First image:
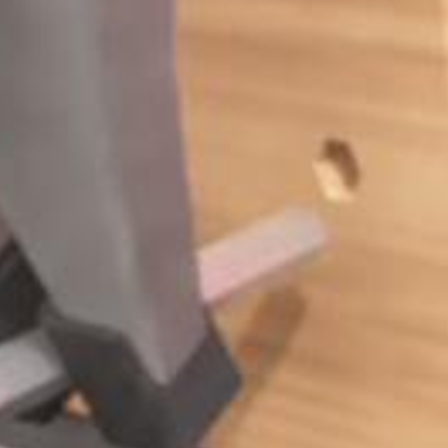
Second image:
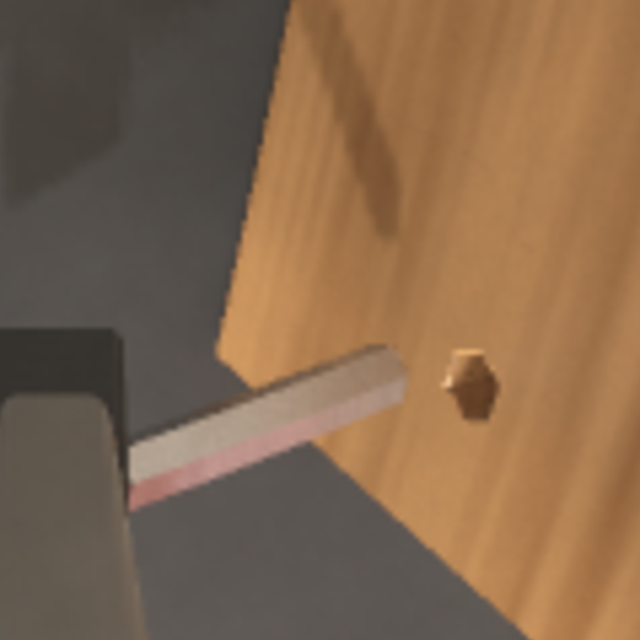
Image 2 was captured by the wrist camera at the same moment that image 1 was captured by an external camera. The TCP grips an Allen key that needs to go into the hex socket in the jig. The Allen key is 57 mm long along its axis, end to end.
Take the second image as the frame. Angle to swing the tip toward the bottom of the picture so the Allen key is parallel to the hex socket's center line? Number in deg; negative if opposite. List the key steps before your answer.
Tip at [390, 370]
20 mm back along its center line: [179, 453]
If it were straight, that would be at [186, 410]
The difference has a component of 40.9 px toward the bottom of the picture
At about 13.38 px/mm, that's 40.9 / 13.38 = 3.1 mm
Its tail end leans asin(3.1 / 20) = 9° that way, so its tip points toward the top of the picture
Answer: 9
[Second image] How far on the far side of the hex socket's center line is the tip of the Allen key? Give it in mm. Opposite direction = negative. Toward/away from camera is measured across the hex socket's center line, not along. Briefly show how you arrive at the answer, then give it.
The second image: tip at [390, 370], hex socket at [471, 387]
The first image: tip at [306, 233], hex socket at [337, 168]
Let g be the gap along the axis, d the offset away from the second image's camera, and s the offset downward in the second image
s ≈ -2.7 mm
In the second image it looks 6.1 mm out along the axis: 0.73 g + 0.68 d + 0.01 s = 6.1
In the first image it looks 4.6 mm across the axis (down is positive): 0.94 d - 0.33 s = 4.6
Solving: g = 4.7 mm, d = 3.9 mm
Answer: 3.9
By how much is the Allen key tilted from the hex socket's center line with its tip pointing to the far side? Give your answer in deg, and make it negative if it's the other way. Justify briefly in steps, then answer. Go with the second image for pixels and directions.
Tip at [390, 370]
20 mm back along its center line: [179, 453]
If it were straight, that would be at [186, 410]
The difference has a component of 20.0 px to the far side
At about 7.23 px/mm, that's 20.0 / 7.23 = 2.8 mm
Its tail end leans asin(2.8 / 20) = 8° that way, so its tip points to the near side
Answer: -8
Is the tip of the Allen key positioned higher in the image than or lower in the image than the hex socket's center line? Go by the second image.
higher
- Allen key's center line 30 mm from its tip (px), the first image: [84, 342]
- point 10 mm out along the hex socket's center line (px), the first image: [252, 196]
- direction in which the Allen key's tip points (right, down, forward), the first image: [0.54, -0.34, 0.77]
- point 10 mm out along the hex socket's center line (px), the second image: [378, 408]
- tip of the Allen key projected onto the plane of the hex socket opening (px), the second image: [433, 361]
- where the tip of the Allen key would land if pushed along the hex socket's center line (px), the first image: [345, 220]
